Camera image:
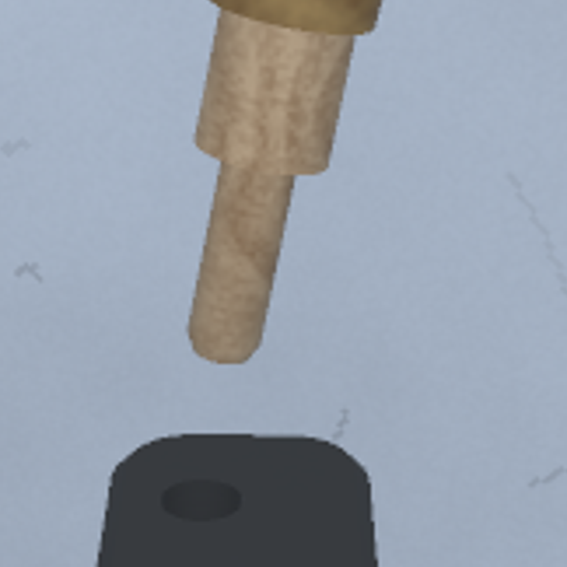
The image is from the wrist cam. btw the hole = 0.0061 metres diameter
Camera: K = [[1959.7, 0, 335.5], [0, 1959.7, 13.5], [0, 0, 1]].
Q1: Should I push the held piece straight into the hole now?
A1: No. Tilt the held piece's rear end 10° to the left and 3° toward the viewer, pivoting on its tip. Move the held piece 1.3 mm to the left. Then slide it straight in.
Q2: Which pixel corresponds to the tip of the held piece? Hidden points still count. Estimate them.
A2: (220, 352)
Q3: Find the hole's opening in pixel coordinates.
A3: (201, 499)
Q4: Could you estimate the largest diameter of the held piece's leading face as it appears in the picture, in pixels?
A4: 56 px
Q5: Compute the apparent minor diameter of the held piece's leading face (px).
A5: 21 px
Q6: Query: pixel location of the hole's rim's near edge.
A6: (200, 521)
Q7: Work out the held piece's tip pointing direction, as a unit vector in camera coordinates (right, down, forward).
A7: [-0.20, 0.96, 0.20]
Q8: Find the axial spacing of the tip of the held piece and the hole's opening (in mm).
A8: 11.8 mm
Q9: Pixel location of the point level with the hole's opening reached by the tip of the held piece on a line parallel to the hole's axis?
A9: (218, 500)
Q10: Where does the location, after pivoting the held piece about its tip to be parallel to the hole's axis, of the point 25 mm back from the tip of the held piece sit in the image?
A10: (225, 19)
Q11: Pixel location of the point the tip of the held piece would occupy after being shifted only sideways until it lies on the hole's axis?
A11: (203, 352)
